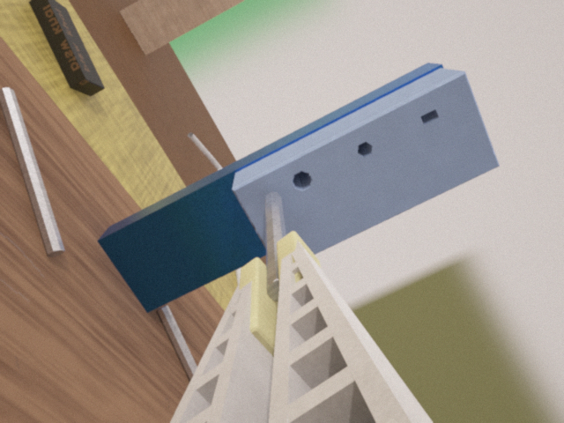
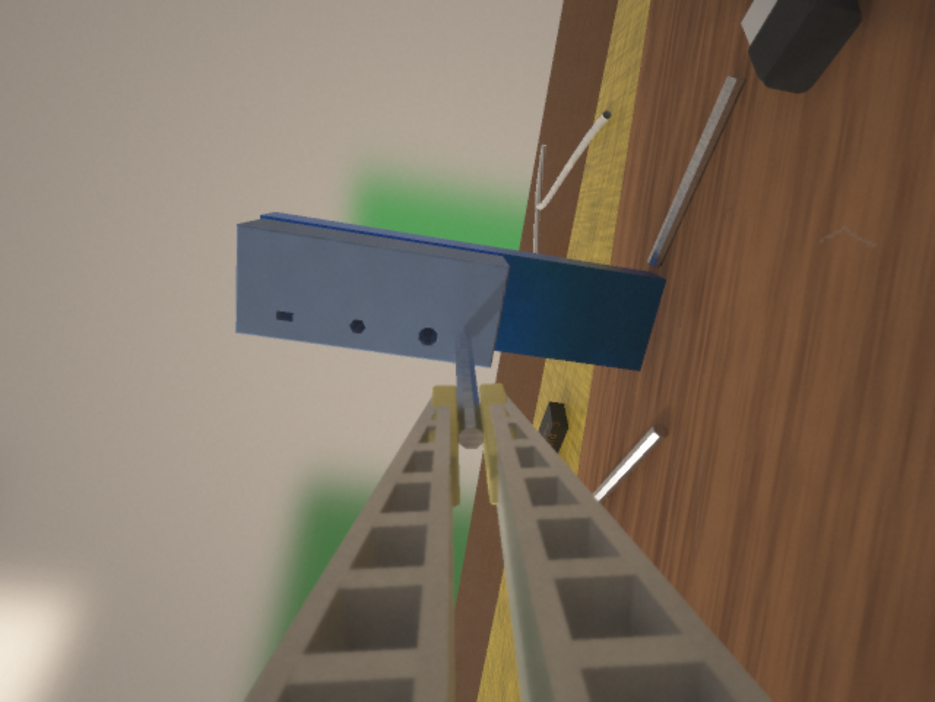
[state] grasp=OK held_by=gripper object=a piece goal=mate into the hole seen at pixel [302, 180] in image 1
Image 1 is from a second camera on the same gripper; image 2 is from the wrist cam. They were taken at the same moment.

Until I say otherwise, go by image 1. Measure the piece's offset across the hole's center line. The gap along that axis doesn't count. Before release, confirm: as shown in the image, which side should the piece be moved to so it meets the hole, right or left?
Right
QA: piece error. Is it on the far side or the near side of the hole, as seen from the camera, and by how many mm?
Far side, 4.9 mm
